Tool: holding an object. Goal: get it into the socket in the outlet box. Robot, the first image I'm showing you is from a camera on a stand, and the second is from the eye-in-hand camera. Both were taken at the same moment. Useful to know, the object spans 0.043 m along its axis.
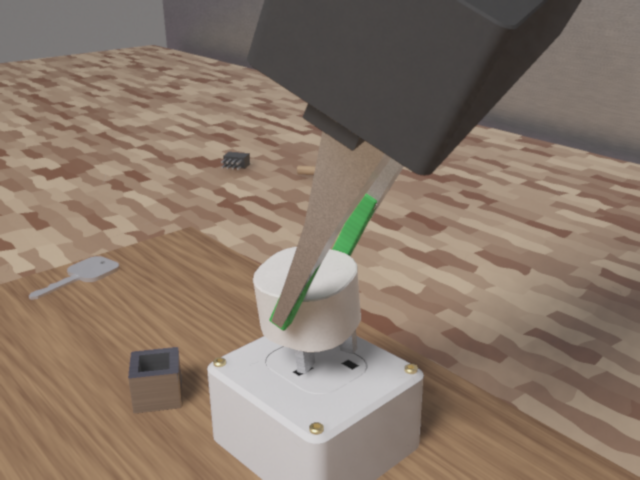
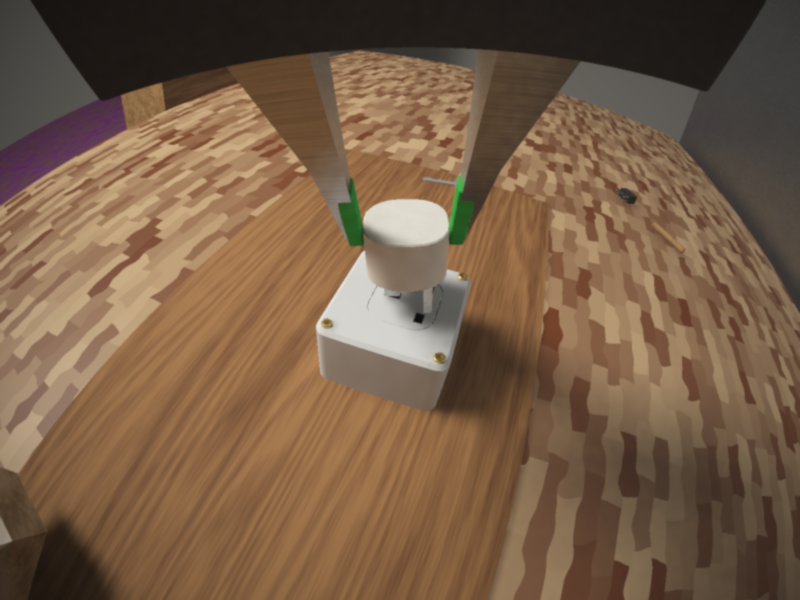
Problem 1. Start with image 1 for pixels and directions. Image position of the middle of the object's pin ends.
(315, 357)

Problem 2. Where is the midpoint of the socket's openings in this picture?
(316, 362)

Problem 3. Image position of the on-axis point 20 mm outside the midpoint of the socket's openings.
(315, 322)

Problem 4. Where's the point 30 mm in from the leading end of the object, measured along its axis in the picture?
(308, 299)

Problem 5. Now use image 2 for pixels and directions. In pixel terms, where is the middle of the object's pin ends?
(407, 293)

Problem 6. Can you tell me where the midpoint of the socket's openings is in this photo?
(406, 298)

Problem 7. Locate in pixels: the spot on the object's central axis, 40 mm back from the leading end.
(406, 226)

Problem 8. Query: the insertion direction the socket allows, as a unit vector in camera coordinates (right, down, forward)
[-0.11, 0.72, 0.68]

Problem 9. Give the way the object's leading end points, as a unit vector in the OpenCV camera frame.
[0.02, 0.74, 0.67]

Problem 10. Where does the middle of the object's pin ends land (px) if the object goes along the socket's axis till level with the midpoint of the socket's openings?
(406, 298)

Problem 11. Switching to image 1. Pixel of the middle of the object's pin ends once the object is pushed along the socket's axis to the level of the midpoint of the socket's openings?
(315, 362)

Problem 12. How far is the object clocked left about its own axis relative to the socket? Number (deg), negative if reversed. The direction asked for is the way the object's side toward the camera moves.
-17

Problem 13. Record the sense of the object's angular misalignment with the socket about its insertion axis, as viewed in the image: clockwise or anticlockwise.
anticlockwise

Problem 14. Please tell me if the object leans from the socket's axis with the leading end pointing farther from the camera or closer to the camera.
farther

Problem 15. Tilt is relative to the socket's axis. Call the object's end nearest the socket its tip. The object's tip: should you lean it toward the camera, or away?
toward

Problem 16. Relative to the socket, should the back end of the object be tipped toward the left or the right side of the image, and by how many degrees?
Toward the right side, 5 degrees

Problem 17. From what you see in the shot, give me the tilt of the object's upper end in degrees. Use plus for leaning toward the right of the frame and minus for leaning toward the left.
-5°
